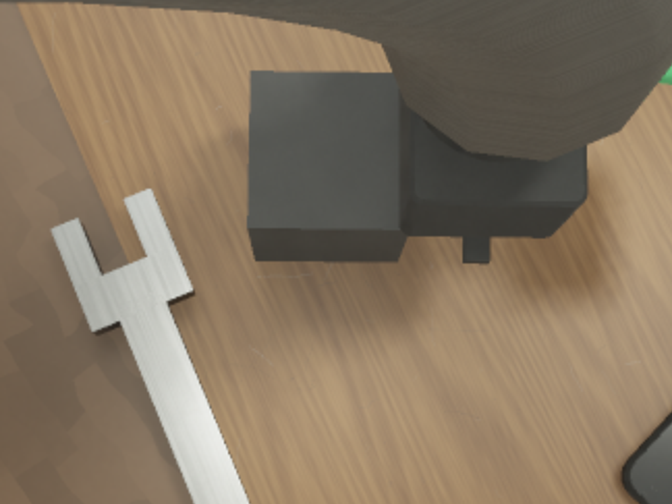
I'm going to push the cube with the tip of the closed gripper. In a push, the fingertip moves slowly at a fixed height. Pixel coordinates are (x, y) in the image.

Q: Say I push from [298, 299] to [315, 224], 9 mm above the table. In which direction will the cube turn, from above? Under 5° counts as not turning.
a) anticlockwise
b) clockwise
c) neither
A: c
